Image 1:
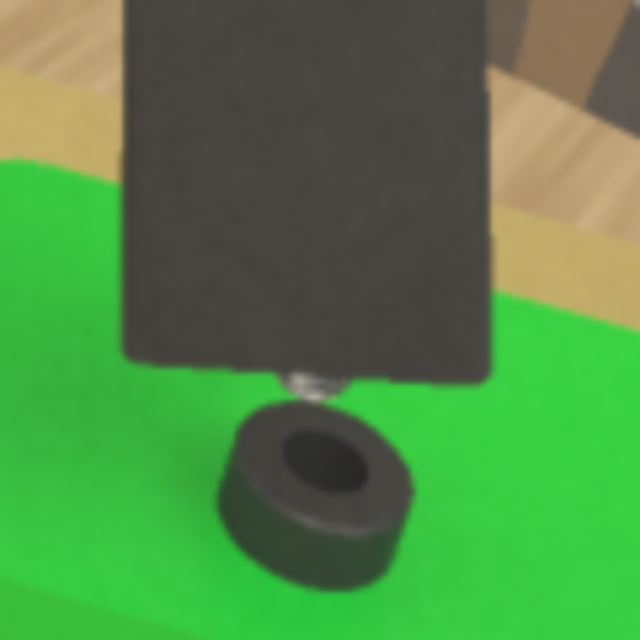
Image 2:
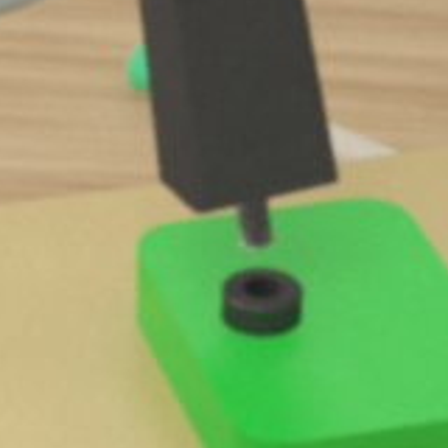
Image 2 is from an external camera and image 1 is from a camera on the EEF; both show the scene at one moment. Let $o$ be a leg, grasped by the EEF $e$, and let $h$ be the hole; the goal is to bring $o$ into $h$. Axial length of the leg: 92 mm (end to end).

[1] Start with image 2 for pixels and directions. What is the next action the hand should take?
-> Tilt the leg's upper end 10 degrees right and 12 degrees toward the camera, pivoting on its tip. Shift the leg 0.001 m right and 0.003 m toward the camera. Then guide it straight in.
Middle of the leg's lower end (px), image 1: [315, 375]
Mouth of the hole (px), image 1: [325, 461]
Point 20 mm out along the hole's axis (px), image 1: [394, 245]
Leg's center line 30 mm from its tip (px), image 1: [312, 44]
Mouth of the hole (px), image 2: [262, 287]
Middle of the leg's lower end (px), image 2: [258, 243]
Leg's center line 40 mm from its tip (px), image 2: [224, 22]
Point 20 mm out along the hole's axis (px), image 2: [266, 188]
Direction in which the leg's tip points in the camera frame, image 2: [0.15, 0.92, 0.35]
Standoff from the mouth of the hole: 0.007 m
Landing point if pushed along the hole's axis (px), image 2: [256, 279]
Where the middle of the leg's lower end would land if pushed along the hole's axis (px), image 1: [291, 453]
